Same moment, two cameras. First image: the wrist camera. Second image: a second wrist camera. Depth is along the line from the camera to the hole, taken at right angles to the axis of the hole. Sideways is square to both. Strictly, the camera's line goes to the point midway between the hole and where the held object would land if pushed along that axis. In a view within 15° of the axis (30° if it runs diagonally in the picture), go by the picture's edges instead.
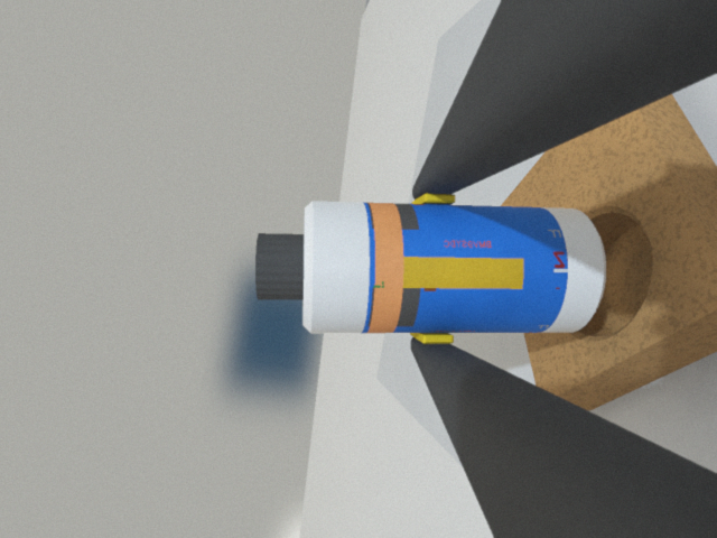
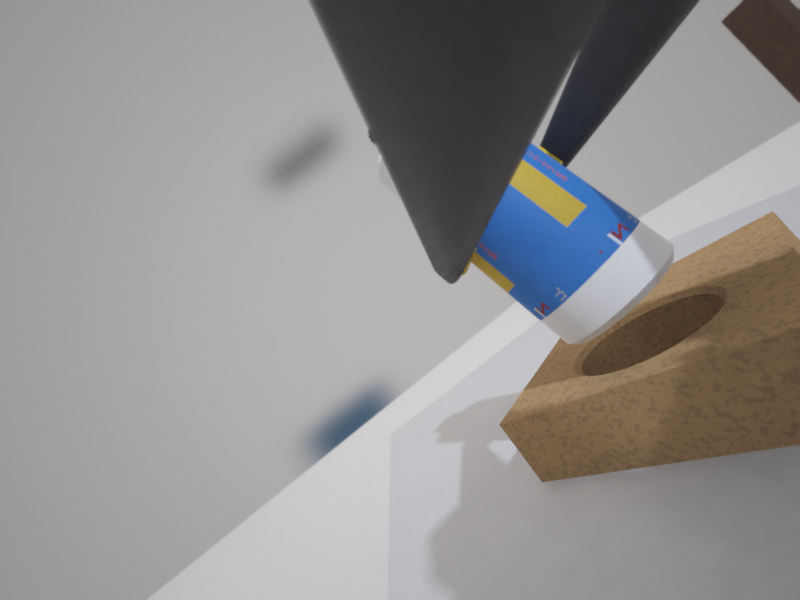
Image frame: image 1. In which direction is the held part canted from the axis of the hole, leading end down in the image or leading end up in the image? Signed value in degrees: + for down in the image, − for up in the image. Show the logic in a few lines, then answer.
Leading end at [572, 270]
50 mm back along its center line: [401, 268]
If it were straight, that would be at [411, 239]
The difference has a component of 31.1 px down in the image
At about 3.74 px/mm, that's 31.1 / 3.74 = 8.3 mm
Its back end leans asin(8.3 / 50) = 10° that way, so its leading end points up in the image
So: -10

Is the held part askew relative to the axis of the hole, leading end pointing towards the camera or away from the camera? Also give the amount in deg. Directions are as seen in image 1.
Towards, 8°

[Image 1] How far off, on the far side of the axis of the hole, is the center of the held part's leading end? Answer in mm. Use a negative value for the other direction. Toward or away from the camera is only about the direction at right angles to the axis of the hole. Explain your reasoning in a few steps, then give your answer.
Image 1: leading end at [572, 270], hole at [594, 273]
Image 2: leading end at [621, 300], hole at [640, 330]
Let g be the gap along the axis, d the offset away from image 1's camera, and s the offset downward in image 1
s ≈ 0.4 mm
In image 1 it looks 5.7 mm out along the axis: 0.76 g + 0.65 d = 5.7
In image 2 it looks 8.8 mm out along the axis: 0.95 g + 0.26 d - 0.14 s = 8.8
Solving: g = 10.2 mm, d = -3.1 mm
So: -3.1
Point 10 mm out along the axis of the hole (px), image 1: [566, 267]
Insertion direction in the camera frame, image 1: [0.95, 0.16, 0.26]
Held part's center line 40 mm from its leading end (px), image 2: [504, 209]
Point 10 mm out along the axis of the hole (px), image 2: [616, 301]
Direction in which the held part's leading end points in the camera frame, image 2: [0.71, 0.67, -0.23]
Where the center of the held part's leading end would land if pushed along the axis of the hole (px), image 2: [646, 331]
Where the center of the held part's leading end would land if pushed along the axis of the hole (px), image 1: [601, 276]

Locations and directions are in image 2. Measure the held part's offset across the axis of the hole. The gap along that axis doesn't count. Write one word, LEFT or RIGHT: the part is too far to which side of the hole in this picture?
RIGHT

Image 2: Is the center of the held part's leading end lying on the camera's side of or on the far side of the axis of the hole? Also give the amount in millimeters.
Camera's side, 2.7 mm
